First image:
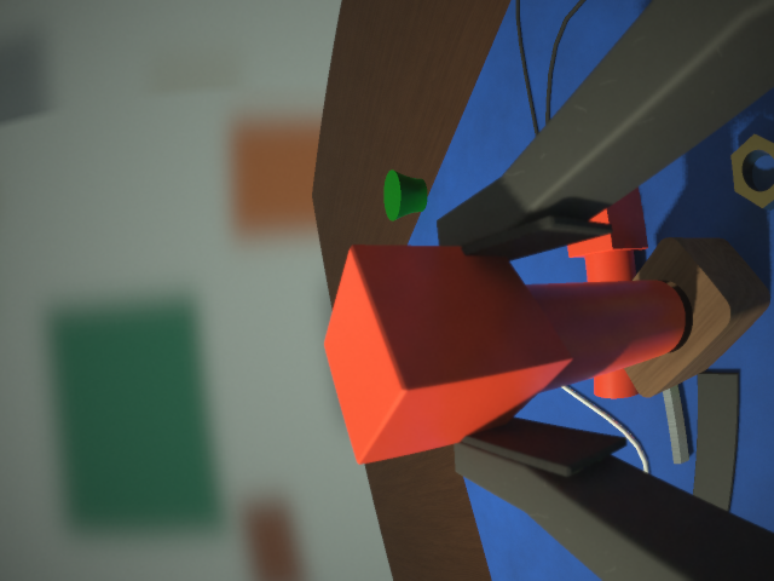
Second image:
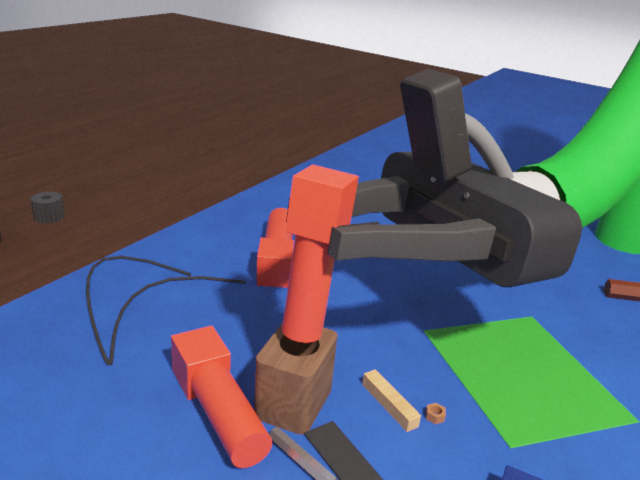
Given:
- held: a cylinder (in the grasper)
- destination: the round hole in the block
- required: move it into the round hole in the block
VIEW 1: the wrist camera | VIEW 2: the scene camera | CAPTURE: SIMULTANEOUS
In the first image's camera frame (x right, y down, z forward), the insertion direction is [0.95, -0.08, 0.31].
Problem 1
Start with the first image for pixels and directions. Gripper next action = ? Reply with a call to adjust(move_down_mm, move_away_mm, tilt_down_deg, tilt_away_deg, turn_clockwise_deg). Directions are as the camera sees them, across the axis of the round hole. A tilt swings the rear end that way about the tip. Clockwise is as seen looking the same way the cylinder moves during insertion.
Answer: adjust(0.5, 1.5, 1, 6, 0)

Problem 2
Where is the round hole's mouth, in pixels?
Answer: [663, 316]

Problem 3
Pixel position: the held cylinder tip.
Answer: [652, 318]

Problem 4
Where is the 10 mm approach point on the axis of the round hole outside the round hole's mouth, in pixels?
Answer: [649, 320]

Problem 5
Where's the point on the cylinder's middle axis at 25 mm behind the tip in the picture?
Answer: [616, 324]

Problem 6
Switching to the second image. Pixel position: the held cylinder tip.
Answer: [301, 331]

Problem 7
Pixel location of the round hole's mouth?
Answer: [299, 343]

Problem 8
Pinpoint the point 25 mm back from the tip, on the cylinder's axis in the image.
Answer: [307, 298]

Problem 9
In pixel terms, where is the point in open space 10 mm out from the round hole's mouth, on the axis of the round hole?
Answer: [300, 331]

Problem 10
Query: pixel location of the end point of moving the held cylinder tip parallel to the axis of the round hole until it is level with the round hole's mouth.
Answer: [301, 342]

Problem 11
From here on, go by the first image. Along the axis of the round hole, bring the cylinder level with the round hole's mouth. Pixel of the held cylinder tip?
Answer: [666, 314]

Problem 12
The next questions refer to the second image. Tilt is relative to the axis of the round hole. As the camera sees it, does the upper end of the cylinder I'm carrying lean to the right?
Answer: Yes

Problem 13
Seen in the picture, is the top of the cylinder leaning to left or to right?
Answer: right
